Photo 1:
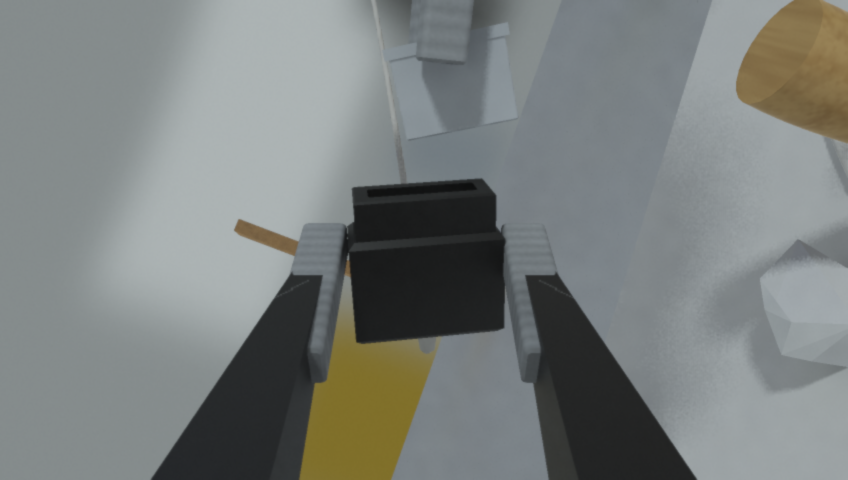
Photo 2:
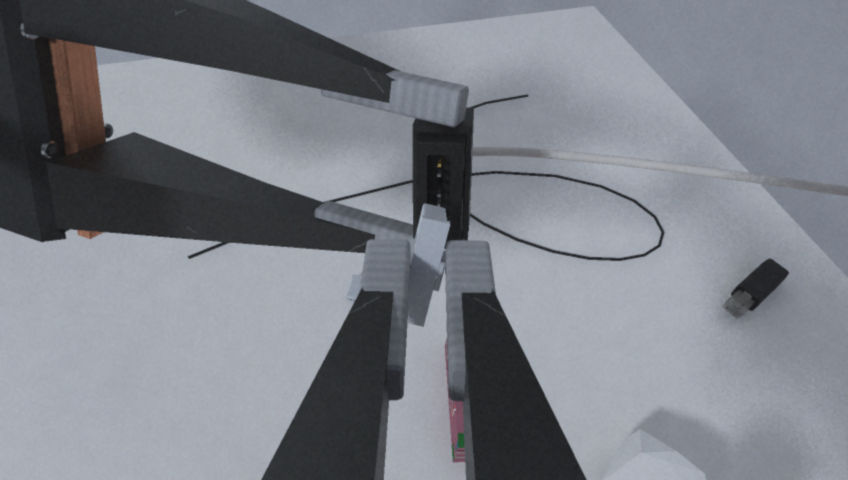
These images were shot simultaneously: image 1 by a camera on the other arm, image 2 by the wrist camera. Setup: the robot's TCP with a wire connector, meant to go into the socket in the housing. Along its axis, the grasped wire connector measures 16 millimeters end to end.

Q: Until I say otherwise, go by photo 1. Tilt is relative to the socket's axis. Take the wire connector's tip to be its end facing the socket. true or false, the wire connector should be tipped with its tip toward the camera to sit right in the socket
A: false
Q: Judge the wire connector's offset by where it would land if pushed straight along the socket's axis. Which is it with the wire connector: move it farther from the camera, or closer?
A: Move it farther from the camera, 1 mm.
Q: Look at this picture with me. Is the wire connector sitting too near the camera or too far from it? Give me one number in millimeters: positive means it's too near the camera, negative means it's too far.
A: +1 mm
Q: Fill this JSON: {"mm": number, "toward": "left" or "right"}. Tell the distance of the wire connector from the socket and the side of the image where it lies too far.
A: {"mm": 8, "toward": "right"}
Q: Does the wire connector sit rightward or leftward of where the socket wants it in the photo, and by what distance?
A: Rightward, 8 mm
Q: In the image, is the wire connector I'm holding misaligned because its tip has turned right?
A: Yes
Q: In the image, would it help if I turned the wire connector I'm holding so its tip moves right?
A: No
